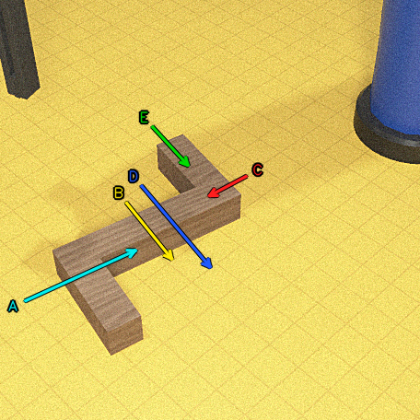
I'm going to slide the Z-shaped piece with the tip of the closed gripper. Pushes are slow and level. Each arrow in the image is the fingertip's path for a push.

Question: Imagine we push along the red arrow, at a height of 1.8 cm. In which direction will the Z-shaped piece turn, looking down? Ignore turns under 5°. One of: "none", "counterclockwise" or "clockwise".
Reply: none
